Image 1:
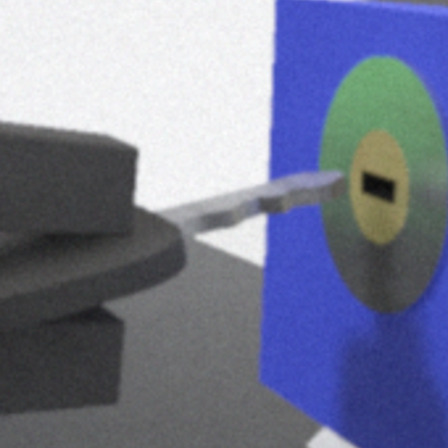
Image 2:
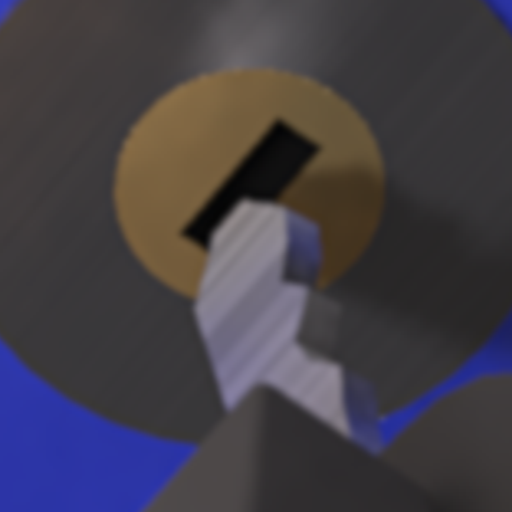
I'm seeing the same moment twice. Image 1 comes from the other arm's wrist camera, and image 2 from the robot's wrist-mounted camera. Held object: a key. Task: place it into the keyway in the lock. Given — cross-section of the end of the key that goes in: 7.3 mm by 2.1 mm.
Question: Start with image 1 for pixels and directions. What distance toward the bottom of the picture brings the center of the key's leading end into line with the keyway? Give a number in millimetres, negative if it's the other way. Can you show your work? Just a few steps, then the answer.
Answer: Tip at (341, 181), keyway at (378, 186)
Gap along the axis ≈ 5.2 mm
Pushed straight in, it lands at (380, 180)
Its miss has a component of 6.2 px toward the top of the picture
Scale that way ≈ 8.59 px/mm
Offset = 6.2 / 8.59 = 0.7 mm
Answer: +0.7
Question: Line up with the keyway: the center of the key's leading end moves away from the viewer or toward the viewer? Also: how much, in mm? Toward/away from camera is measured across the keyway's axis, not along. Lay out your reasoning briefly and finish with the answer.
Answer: Image 1: tip at (341, 181), keyway at (378, 186)
Image 2: tip at (245, 227), keyway at (250, 190)
Let g be the gap along the axis, d the offset away from image 1's camera, and s the offset downward in image 1
s ≈ -0.7 mm
In image 1 it looks 4.3 mm out along the axis: 0.86 g + 0.51 d = 4.3
In image 2 it looks -0.4 mm across the axis (right is positive): -0.52 d + 0.85 s = -0.4
Solving: g = 5.2 mm, d = -0.4 mm
Answer: away, 0.4 mm
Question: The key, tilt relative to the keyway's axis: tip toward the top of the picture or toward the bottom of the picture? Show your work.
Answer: Tip at (341, 181)
30 mm back along its center line: (86, 248)
If it were straight, that would be at (79, 185)
The difference has a component of 63.6 px toward the bottom of the picture
At about 9.89 px/mm, that's 63.6 / 9.89 = 6.4 mm
Its tail end leans asin(6.4 / 30) = 12° that way, so its tip points toward the top of the picture
Answer: up
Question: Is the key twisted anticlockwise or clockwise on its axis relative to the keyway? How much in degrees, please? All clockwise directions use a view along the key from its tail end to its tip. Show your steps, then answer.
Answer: Across its tip, its midline runs from (339, 172) to (342, 190)
Matched to the keyway, that would run from (339, 172) to (342, 190)
So it's rolled about 0°
Answer: 0 degrees
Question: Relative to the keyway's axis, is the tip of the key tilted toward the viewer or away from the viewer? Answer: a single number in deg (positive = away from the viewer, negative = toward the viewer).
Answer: -3
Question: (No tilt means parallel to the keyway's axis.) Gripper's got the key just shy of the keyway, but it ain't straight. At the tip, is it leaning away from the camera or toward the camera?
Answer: Toward
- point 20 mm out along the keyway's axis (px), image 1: (219, 190)
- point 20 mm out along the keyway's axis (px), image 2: (268, 401)
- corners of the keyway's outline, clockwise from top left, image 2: (277, 115), (323, 147), (223, 263), (177, 233)
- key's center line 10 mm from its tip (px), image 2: (291, 355)
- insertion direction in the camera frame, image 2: [-0.07, -0.48, 0.87]
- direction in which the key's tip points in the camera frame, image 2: [-0.24, -0.59, 0.77]
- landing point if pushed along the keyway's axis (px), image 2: (241, 176)
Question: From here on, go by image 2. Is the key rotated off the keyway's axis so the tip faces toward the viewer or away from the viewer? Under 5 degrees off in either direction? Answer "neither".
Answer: toward
